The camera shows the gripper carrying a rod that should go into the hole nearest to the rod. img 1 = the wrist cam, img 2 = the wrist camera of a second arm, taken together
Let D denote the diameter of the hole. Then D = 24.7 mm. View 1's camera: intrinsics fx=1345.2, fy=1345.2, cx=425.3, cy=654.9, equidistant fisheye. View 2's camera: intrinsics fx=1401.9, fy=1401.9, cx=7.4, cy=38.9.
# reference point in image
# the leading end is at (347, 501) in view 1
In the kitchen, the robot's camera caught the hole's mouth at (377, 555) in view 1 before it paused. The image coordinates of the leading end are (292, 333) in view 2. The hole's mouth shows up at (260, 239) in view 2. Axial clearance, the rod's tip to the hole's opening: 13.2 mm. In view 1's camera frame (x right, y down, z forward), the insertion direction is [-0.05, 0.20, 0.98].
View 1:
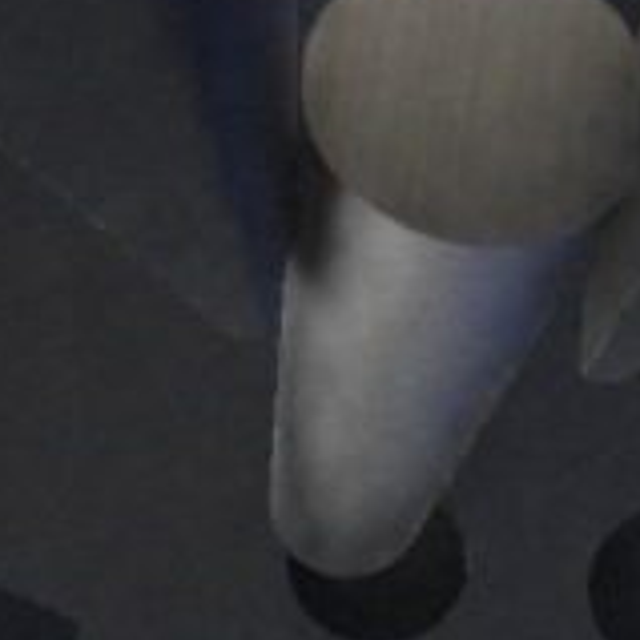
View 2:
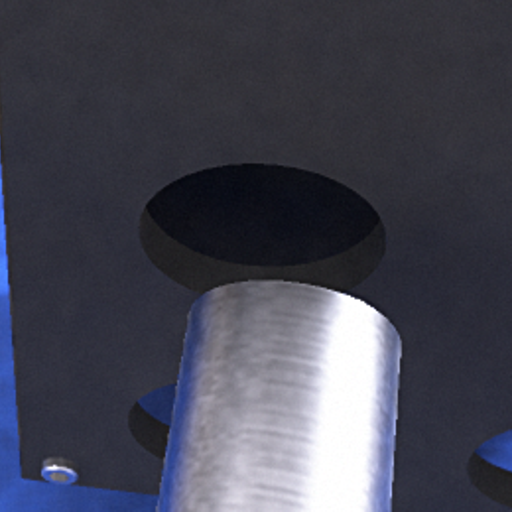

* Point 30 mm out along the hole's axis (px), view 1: (381, 483)
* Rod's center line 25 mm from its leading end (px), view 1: (363, 449)
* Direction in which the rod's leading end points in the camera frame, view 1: [-0.13, 0.11, 0.99]
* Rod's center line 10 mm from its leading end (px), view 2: (280, 435)
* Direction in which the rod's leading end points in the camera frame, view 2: [0.22, -0.78, 0.59]
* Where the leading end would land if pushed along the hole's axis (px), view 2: (294, 216)
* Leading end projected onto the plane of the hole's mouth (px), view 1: (347, 531)
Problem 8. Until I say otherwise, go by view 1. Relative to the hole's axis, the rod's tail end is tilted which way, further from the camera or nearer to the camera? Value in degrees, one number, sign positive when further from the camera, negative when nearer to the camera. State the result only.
-5.3
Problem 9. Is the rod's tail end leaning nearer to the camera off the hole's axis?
Yes
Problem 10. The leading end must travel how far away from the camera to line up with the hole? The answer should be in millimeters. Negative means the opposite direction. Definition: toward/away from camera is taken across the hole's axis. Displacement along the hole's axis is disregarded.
-3.3
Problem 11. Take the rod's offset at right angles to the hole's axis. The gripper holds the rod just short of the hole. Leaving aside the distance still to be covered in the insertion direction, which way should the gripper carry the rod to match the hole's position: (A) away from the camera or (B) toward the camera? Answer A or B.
B
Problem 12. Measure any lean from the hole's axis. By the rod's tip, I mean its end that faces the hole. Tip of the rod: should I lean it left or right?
Right.
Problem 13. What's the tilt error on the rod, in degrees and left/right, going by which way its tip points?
4.5° left
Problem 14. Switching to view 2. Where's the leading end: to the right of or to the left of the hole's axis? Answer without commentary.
Right
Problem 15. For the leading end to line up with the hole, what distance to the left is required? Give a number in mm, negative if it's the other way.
3.2
